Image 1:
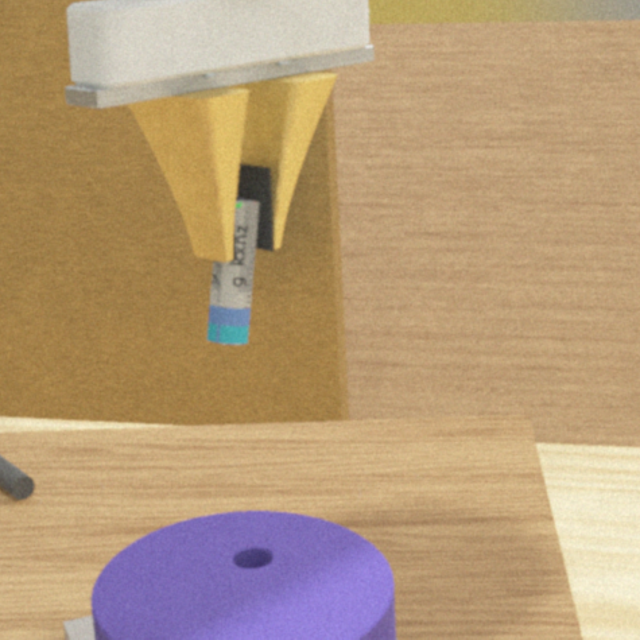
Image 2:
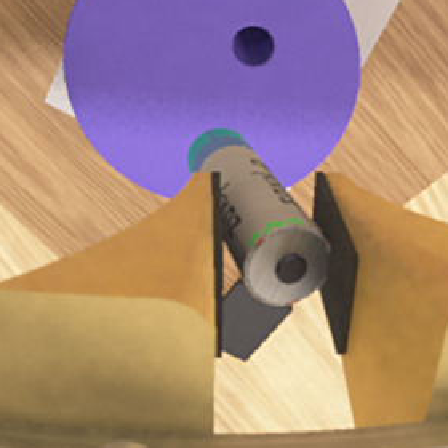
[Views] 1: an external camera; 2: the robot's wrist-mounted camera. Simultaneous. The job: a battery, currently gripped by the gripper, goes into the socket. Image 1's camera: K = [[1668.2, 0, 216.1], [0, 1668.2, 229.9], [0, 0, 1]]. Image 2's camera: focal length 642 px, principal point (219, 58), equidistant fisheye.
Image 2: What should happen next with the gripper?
Tilt the battery's tail end 16° to the left and 8° further from the camera, pivoting on its tip. Move the battery 5 mm to the right and 1 mm nearer to the camera. Then slide it straight in.
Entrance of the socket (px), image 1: (252, 557)
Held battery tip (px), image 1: (227, 341)
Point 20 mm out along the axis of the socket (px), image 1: (248, 509)
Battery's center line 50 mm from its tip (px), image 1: (238, 199)
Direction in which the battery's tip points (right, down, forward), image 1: [-0.08, 0.99, 0.06]
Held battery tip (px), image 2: (218, 157)
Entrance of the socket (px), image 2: (252, 46)
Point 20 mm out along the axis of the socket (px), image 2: (251, 63)
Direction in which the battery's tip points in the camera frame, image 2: [-0.22, -0.19, 0.96]
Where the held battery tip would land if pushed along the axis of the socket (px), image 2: (238, 47)
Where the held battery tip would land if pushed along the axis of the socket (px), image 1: (243, 563)
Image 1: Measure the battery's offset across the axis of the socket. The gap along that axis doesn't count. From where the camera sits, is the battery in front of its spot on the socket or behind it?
in front
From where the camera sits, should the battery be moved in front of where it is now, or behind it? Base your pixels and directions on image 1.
behind
